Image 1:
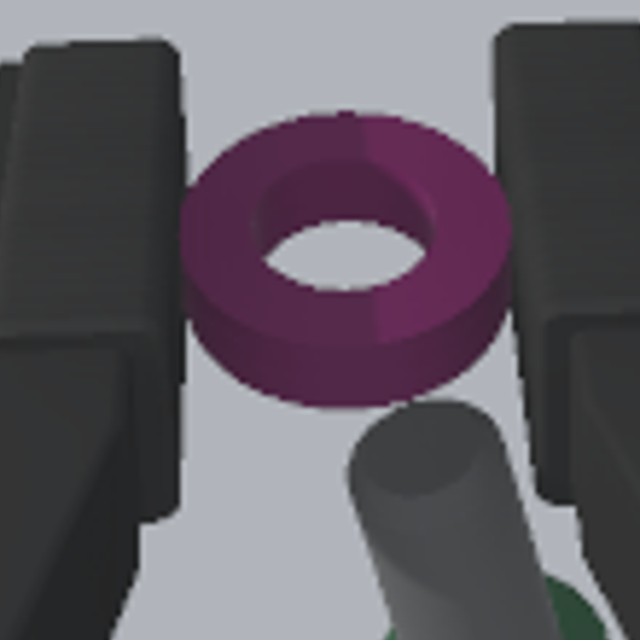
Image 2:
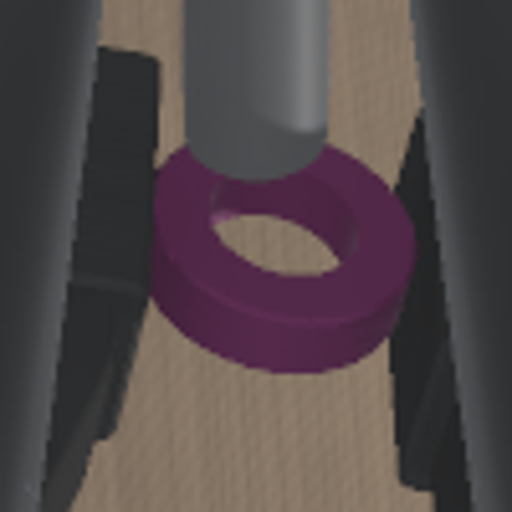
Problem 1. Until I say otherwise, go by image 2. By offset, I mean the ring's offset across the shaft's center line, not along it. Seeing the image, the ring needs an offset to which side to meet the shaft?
The left

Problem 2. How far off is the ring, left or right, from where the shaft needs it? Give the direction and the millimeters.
1.8 mm right

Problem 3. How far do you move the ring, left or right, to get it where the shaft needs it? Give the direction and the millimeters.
1.8 mm left

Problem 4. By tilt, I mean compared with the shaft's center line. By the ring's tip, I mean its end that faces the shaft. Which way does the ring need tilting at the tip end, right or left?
Left

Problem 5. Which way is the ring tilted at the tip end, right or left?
Right

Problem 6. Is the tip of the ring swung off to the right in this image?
Yes.

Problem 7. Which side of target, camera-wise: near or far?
Far.

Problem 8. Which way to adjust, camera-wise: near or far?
Near.
